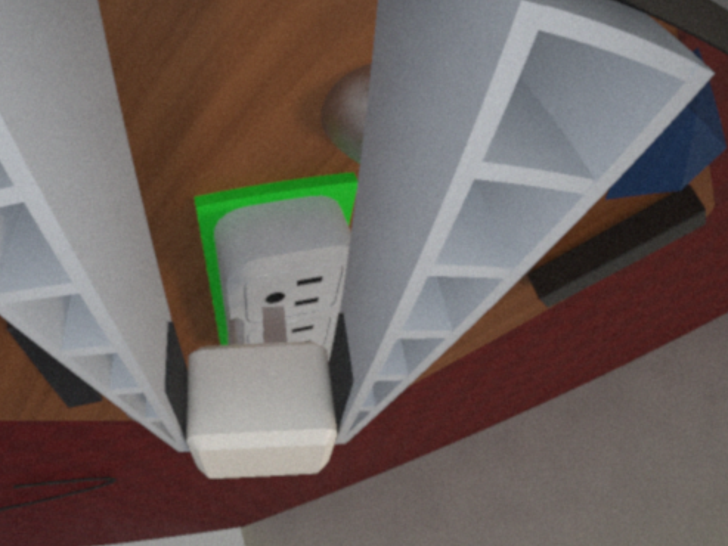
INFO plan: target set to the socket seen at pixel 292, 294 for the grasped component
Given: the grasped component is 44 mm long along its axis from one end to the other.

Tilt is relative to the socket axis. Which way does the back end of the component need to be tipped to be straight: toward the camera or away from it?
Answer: The back end needs to be tipped away from the camera.
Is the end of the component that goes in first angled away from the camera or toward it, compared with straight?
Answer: away
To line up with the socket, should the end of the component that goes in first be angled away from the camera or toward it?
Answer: toward
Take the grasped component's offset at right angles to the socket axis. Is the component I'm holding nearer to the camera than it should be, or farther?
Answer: It's nearer than it should be.
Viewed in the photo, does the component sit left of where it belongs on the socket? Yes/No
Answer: Yes
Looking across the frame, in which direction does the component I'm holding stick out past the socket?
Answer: To the left.
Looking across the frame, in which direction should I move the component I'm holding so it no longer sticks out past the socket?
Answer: To the right.
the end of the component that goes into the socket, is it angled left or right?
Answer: right
